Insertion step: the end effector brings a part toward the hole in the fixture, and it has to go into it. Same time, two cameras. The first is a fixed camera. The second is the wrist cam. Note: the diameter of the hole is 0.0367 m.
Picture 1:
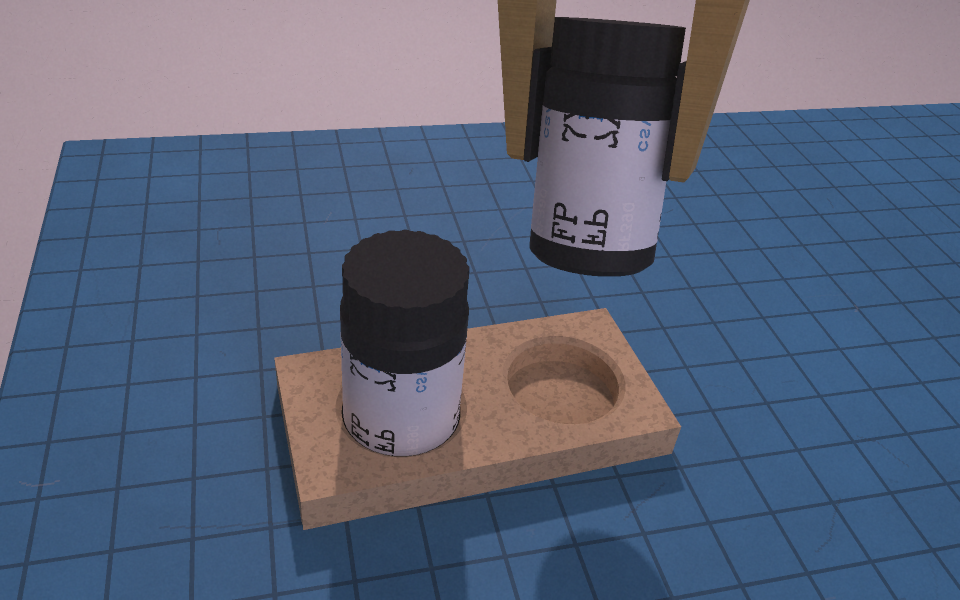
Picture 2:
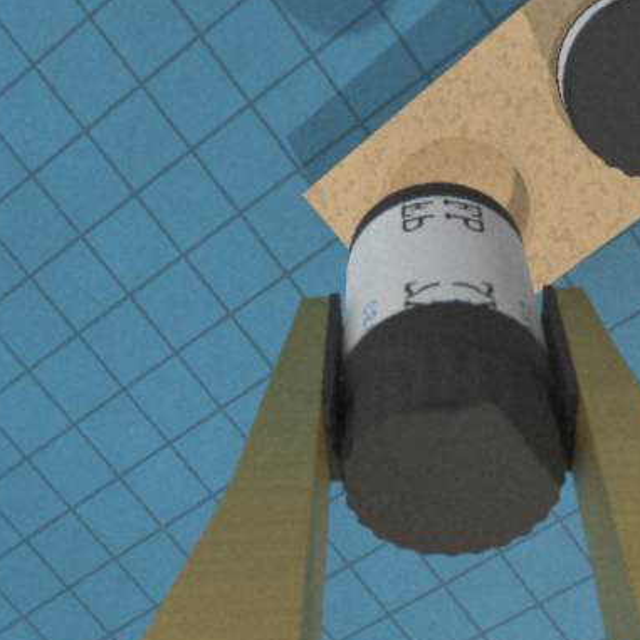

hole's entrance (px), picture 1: (564, 377)
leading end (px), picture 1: (590, 258)
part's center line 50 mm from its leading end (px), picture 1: (612, 79)
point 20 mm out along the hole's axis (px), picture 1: (573, 332)
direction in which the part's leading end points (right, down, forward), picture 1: [-0.07, 0.93, 0.35]
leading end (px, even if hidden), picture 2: (435, 255)
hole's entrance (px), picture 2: (456, 211)
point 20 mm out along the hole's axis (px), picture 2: (450, 228)
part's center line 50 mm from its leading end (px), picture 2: (448, 419)
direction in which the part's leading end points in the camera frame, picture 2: [-0.03, -0.61, 0.79]
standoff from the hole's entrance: 50.0 mm
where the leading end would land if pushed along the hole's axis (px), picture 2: (454, 206)
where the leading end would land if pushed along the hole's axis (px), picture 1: (564, 380)
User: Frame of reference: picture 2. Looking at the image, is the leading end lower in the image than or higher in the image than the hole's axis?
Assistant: higher
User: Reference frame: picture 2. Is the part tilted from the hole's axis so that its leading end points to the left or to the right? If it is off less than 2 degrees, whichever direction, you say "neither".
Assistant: left
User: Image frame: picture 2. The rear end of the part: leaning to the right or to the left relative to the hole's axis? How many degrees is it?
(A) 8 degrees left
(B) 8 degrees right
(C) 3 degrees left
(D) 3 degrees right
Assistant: B
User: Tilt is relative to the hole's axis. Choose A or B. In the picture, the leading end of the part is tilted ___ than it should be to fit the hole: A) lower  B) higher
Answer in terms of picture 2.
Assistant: B
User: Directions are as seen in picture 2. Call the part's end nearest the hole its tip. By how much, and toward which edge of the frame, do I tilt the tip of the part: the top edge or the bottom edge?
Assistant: 18° toward the bottom edge
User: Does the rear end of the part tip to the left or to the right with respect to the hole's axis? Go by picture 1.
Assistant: left
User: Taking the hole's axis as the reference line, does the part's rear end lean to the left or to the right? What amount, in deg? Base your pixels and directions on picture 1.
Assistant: left, 5 degrees
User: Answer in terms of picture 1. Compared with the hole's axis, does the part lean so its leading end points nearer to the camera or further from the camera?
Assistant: nearer
